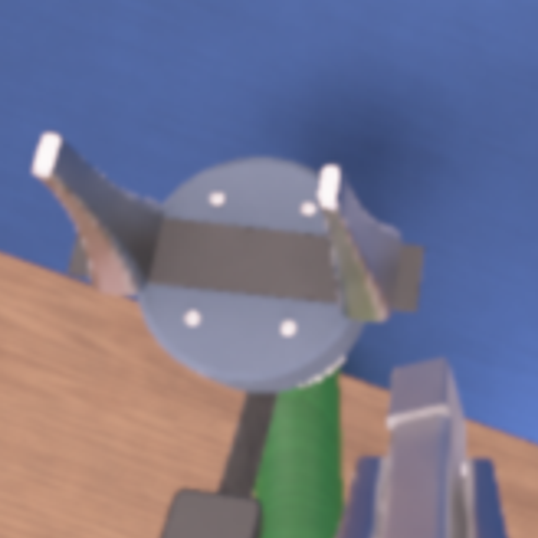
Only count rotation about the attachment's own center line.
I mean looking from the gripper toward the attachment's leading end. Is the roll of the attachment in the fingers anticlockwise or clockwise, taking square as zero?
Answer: anticlockwise
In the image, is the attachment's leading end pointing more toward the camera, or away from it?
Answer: away
